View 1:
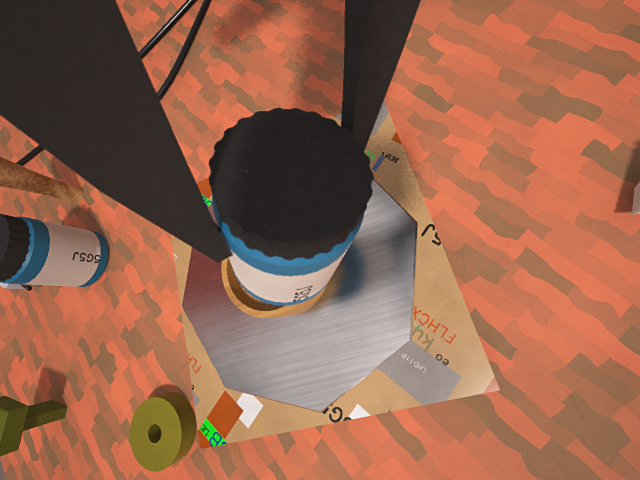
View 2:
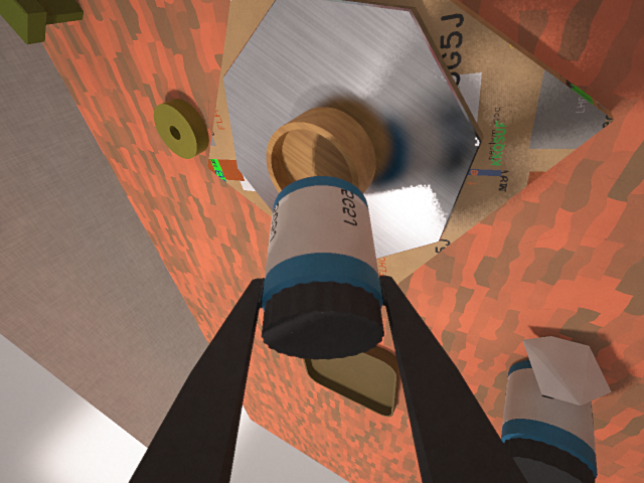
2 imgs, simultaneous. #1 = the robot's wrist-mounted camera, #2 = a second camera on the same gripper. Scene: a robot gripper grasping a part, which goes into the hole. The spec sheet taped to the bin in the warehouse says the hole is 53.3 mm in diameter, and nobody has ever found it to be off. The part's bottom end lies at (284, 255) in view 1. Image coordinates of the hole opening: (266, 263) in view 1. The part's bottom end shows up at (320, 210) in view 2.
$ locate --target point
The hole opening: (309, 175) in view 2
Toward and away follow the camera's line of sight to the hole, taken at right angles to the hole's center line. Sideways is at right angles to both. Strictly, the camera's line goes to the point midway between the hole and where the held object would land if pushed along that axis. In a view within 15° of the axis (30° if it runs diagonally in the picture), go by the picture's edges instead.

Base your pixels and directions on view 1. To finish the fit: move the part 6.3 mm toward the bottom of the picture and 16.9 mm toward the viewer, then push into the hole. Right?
Not yet. That move goes the wrong way. Tilt the part's rear end 19.6° toward the bottom of the picture and 24.1° away from the viewer, pivoting on its leading end. Move the part 6.3 mm toward the bottom of the picture and 16.9 mm away from the viewer. Then slide it straight in.
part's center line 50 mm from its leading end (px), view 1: (289, 206)
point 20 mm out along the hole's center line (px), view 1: (246, 258)
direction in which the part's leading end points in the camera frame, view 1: [-0.14, 0.40, 0.90]
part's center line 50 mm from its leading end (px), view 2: (322, 290)
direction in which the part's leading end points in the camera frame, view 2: [-0.02, -0.77, 0.63]
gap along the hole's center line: 13.4 mm
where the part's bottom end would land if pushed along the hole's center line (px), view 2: (331, 198)
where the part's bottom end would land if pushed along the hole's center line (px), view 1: (295, 259)
